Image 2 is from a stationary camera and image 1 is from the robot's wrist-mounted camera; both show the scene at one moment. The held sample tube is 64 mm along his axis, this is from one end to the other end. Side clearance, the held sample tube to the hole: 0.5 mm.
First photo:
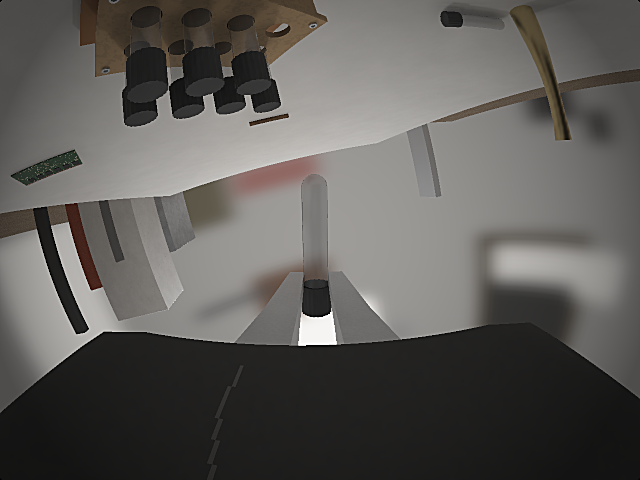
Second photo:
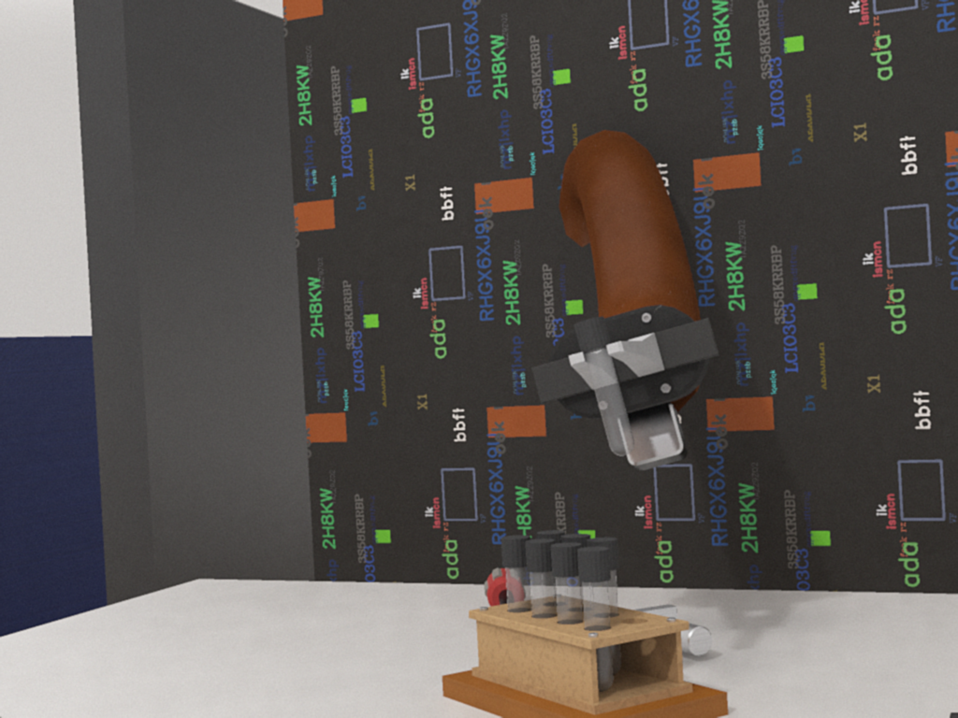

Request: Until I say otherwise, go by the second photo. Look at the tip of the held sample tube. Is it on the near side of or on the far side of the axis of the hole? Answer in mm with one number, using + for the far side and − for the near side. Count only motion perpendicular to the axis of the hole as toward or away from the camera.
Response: 0.0

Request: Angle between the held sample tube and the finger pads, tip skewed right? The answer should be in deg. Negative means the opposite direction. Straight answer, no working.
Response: 0

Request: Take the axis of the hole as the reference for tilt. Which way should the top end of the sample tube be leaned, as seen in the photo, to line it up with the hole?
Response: Right

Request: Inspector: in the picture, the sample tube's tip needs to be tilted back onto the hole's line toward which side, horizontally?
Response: Left

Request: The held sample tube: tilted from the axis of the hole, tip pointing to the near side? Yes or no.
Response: yes

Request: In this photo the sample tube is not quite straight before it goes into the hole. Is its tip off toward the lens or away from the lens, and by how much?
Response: Toward the lens, 5°
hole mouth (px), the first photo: (278, 30)
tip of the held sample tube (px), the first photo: (314, 174)
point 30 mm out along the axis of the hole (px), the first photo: (290, 79)
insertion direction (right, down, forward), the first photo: [-0.23, -0.95, -0.23]
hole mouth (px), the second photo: (634, 621)
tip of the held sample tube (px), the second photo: (625, 455)
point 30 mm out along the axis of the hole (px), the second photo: (630, 555)
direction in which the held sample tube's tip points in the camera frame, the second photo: [0.25, 0.96, -0.11]
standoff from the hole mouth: 76.2 mm
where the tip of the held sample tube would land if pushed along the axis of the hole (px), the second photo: (634, 621)
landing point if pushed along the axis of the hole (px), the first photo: (278, 30)
